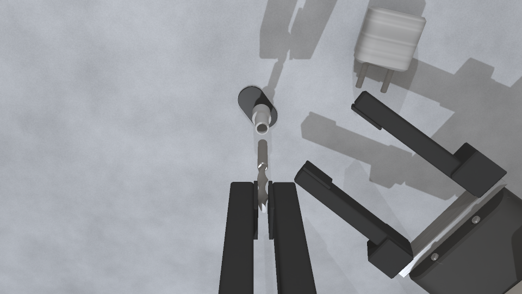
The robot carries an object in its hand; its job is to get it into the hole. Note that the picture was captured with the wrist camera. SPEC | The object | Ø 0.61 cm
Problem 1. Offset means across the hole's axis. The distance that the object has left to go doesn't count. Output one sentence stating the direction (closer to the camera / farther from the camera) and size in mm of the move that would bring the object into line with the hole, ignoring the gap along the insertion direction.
Move it 3.0 mm closer to the camera.
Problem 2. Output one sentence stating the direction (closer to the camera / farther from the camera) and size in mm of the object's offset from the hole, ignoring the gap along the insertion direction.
The object is 3.0 mm farther from the camera.
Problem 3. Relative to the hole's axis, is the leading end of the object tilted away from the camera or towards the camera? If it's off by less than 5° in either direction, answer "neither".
neither
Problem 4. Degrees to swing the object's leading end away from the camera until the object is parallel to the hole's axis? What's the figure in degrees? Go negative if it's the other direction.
+1.7
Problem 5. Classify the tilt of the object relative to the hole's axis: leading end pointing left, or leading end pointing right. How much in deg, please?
Right, 1.2°
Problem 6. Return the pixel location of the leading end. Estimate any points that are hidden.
(262, 143)
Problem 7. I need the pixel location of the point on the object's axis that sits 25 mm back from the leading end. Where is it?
(262, 162)
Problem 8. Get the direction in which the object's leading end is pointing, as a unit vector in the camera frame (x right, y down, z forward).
[0.00, -0.48, 0.88]
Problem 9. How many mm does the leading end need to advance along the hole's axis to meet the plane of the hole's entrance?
16.4 mm
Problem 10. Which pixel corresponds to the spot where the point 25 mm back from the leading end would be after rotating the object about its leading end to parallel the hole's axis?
(263, 161)
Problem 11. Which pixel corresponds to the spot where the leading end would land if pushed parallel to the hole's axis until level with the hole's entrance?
(262, 132)
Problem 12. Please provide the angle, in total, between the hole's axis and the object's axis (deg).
2.1°
